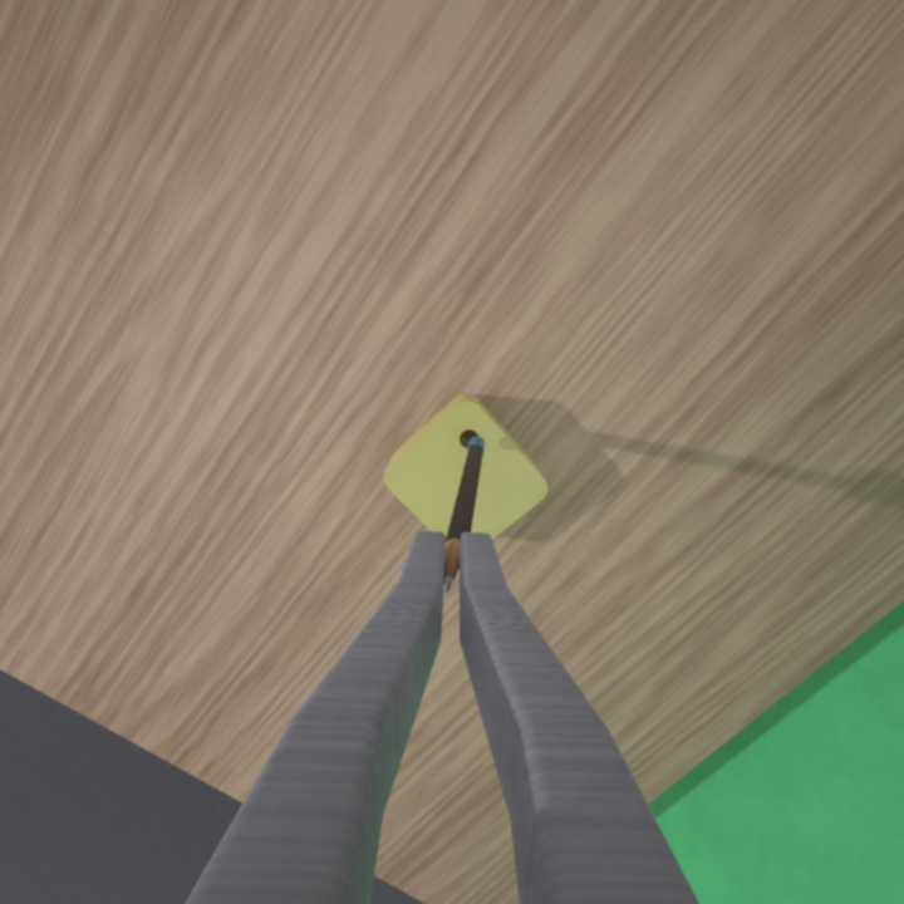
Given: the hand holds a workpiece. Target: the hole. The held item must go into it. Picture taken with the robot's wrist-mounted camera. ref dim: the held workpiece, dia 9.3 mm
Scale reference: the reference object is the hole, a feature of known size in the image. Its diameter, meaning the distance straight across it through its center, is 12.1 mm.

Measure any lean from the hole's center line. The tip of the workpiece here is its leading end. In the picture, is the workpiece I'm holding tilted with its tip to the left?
No

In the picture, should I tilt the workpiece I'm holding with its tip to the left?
Yes

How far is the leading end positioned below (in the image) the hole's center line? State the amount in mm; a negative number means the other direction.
0

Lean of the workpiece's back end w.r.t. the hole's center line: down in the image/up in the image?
down

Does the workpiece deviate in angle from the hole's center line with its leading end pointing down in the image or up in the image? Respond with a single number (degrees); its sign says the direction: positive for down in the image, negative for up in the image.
-6.0

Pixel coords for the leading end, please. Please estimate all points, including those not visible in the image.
(477, 443)

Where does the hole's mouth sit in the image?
(469, 439)

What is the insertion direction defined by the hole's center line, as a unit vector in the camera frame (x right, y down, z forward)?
[0.01, -0.26, 0.97]

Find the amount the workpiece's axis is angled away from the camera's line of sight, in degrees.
20.1°

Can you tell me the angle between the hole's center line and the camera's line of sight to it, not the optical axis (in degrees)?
13.4°

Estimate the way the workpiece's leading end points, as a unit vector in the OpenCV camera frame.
[0.13, -0.36, 0.93]

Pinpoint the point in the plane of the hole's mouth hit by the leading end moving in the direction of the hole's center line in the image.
(476, 438)

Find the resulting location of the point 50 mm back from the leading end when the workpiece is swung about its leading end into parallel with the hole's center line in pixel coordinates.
(482, 468)

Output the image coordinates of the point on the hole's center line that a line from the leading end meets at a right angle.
(469, 443)

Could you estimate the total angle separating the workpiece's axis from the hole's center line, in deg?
8.9°
